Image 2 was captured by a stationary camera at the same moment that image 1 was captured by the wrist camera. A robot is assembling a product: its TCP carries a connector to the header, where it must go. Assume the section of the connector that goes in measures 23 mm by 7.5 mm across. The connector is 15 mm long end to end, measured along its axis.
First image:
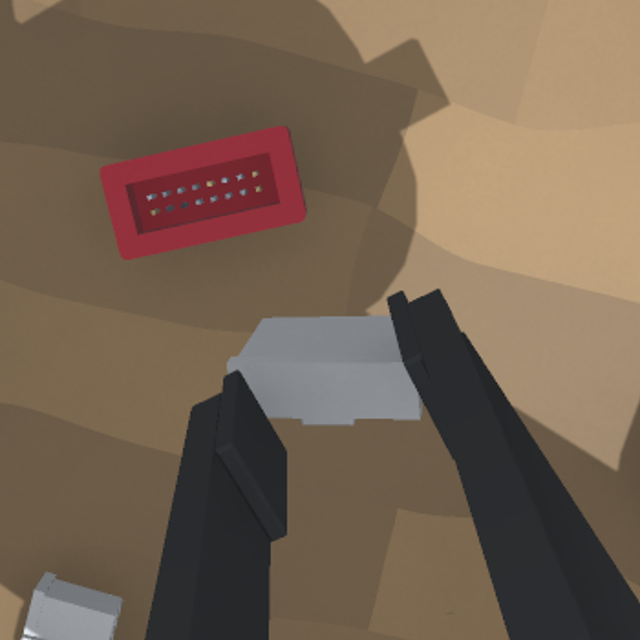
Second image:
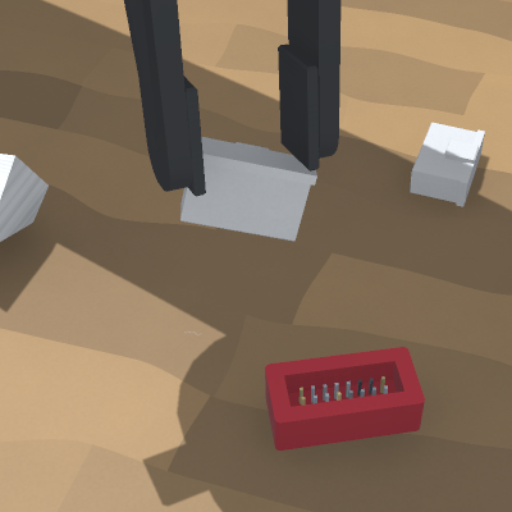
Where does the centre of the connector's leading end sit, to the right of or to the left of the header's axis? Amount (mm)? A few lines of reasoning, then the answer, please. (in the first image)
Leading end at (346, 340), header at (202, 194)
Gap along the axis ≈ 26.5 mm
Pushed straight in, it lands at (343, 308)
Its miss has a component of 141.2 px to the right
Scale that way ≈ 6.17 px/mm
Offset = 141.2 / 6.17 = 22.9 mm
Answer: Right, 22.9 mm
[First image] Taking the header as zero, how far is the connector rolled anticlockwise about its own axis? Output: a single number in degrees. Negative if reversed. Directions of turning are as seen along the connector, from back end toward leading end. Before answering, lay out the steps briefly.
Across its leading end, its midline runs from (267, 341) to (428, 339)
Matched to the header, that would run from (269, 349) to (427, 329)
So it's rolled about 7° clockwise
Answer: -7
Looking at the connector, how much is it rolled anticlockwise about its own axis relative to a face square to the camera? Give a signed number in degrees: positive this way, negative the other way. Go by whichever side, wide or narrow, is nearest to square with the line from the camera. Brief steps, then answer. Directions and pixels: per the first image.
Across its leading end, its midline runs from (267, 341) to (428, 339)
Square to the camera, that would run from (271, 304) to (421, 375)
So it's rolled about 29° anticlockwise
Answer: 29
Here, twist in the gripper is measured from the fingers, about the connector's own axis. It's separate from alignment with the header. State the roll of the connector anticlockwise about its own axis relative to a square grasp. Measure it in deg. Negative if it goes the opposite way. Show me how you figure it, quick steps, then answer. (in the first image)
Across its leading end, its midline runs from (267, 341) to (428, 339)
Square in the fingers, that would run from (276, 366) to (420, 311)
So it's rolled about 21° clockwise
Answer: -21
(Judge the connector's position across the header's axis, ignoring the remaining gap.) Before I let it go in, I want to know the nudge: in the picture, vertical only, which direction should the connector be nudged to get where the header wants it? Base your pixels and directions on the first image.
Up
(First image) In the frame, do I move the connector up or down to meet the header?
up
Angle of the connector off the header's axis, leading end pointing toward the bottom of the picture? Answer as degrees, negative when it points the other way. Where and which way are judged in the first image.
-15
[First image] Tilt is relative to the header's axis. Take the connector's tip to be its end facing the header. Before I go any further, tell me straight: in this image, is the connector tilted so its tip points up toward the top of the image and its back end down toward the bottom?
Yes
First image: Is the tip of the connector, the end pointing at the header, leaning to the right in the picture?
Yes
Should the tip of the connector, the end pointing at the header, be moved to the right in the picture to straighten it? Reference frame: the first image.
No
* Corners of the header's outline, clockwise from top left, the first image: (125, 184), (269, 152), (280, 203), (137, 235)
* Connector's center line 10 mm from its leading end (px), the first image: (330, 372)
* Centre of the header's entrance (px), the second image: (344, 383)
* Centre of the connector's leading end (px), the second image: (237, 223)
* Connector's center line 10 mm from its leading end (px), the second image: (248, 179)
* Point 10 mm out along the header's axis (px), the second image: (346, 351)
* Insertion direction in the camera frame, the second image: [-0.06, 0.72, 0.69]
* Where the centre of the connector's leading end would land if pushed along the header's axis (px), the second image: (241, 313)
